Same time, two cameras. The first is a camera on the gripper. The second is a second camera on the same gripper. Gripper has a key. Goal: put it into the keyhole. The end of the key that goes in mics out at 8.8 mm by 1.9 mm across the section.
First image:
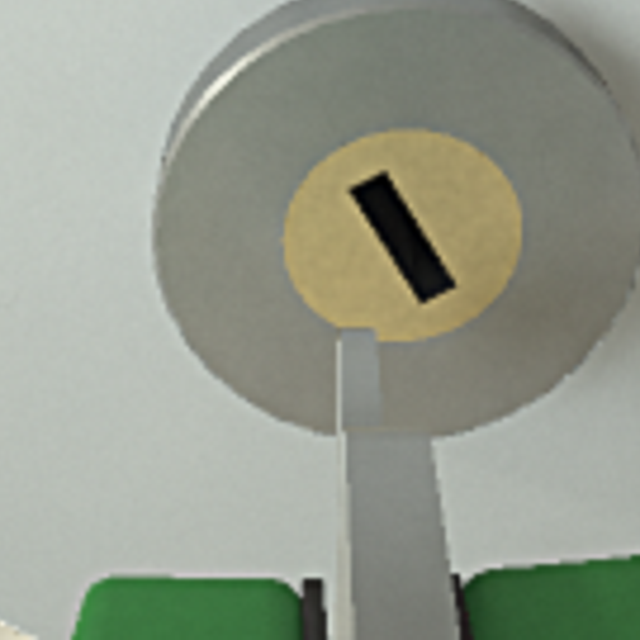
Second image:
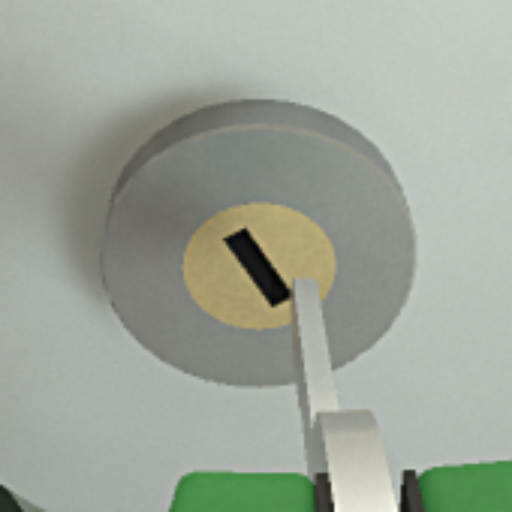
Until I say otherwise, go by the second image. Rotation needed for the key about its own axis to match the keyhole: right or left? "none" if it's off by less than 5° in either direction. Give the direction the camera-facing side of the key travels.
left
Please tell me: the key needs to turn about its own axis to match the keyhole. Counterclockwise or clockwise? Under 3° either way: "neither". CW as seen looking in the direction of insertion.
counterclockwise
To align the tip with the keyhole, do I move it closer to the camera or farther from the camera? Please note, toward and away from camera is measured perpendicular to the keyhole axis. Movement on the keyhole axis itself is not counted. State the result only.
farther
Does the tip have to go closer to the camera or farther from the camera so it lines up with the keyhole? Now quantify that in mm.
2.2 mm farther
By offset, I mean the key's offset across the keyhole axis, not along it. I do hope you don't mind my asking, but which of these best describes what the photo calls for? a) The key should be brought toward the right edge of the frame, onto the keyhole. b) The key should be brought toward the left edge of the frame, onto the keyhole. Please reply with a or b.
b
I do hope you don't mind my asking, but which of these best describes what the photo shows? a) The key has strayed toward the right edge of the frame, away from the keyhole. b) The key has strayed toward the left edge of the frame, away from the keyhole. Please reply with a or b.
a
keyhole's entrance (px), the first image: (403, 238)
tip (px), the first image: (353, 347)
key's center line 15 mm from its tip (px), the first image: (361, 486)
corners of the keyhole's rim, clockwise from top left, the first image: (347, 189), (385, 169), (458, 285), (420, 305)
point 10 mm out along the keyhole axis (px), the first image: (416, 309)
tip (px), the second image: (301, 301)
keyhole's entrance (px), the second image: (259, 268)
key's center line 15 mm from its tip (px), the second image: (316, 407)
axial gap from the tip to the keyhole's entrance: 10.0 mm
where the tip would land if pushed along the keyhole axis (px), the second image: (294, 246)
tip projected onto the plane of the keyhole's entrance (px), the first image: (347, 274)
